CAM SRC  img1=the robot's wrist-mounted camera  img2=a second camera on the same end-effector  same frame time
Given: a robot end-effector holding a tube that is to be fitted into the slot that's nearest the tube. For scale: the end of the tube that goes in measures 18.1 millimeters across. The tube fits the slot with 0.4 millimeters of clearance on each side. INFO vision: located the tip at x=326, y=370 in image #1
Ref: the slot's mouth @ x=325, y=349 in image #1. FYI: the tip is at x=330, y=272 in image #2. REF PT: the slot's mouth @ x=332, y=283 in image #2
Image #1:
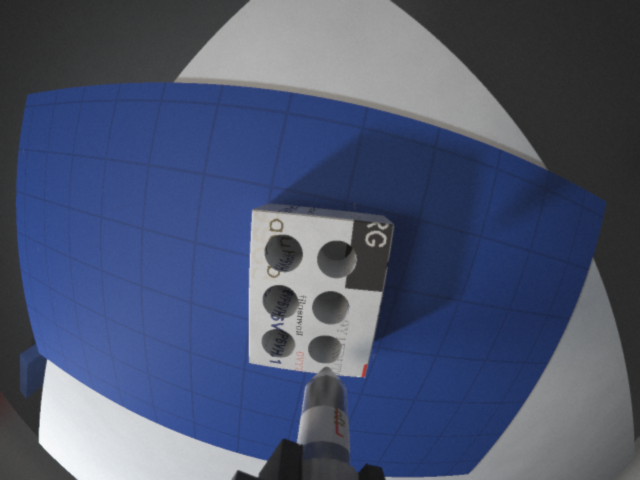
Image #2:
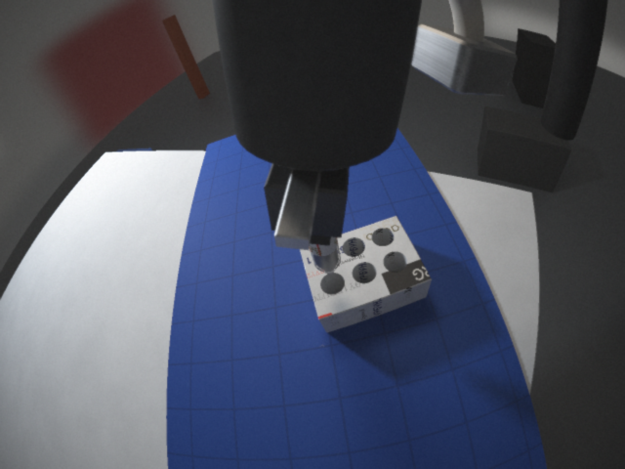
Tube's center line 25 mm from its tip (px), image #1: x=325, y=404
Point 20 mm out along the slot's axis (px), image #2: x=328, y=270
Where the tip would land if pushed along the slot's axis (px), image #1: x=328, y=348

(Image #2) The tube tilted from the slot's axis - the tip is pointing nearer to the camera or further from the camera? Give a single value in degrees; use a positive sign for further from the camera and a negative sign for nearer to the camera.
1
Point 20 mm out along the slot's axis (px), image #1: x=323, y=372

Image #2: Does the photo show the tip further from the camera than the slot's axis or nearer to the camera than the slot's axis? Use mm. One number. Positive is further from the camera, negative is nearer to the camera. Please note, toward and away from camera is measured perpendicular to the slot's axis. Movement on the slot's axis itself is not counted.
-1.4

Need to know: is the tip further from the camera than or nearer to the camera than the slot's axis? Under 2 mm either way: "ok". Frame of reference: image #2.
ok
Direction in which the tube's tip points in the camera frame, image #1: [0.04, -0.18, 0.98]
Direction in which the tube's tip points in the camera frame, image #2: [0.18, 0.60, 0.78]
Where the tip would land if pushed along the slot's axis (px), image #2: x=334, y=284
